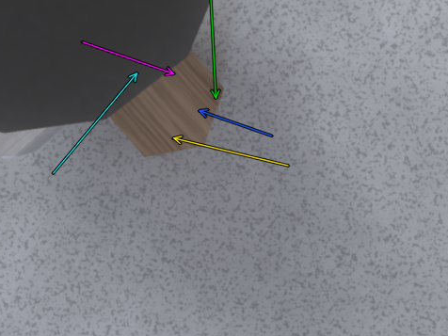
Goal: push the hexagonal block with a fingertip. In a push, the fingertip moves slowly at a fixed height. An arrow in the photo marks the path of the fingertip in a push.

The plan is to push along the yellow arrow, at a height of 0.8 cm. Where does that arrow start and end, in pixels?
From (288, 165) to (173, 138)

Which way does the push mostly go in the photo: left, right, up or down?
left

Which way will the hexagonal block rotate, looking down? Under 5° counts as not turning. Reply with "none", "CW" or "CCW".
CW
